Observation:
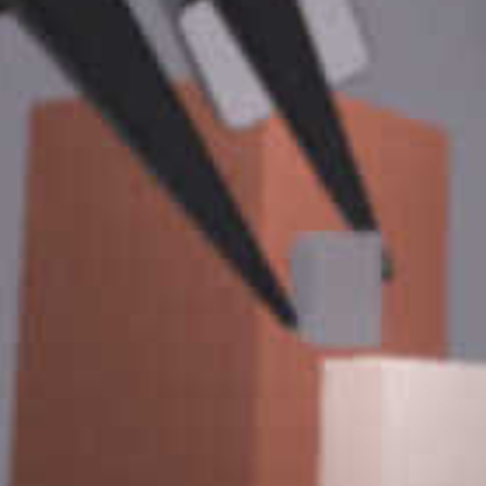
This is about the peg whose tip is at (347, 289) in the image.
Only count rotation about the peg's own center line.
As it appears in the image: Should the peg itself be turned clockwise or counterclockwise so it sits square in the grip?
Counterclockwise
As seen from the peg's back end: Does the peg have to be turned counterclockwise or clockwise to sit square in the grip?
Clockwise
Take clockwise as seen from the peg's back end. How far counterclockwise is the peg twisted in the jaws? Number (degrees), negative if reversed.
28.6
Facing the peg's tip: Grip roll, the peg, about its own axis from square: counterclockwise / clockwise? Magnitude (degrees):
Clockwise, 28.6 deg
